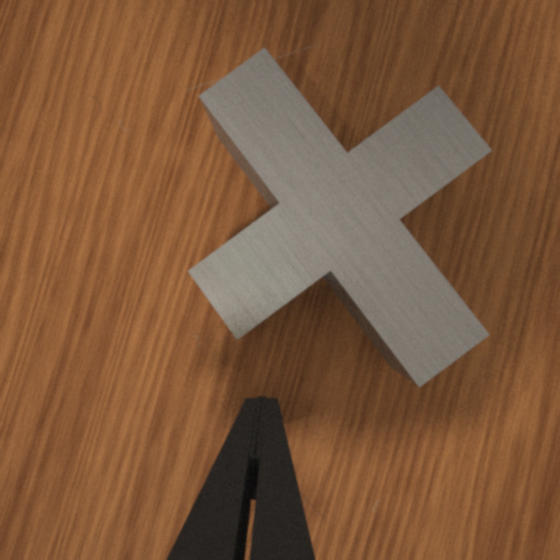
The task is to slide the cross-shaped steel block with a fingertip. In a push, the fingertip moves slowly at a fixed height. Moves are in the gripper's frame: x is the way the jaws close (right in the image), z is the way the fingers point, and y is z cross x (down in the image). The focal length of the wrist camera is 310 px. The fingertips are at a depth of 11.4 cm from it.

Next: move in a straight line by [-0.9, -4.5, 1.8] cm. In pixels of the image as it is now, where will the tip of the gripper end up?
[239, 283]

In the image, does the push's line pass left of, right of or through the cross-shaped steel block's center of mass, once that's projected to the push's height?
Left of it

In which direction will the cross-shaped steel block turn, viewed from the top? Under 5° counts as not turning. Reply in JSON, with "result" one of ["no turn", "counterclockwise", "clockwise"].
{"result": "clockwise"}
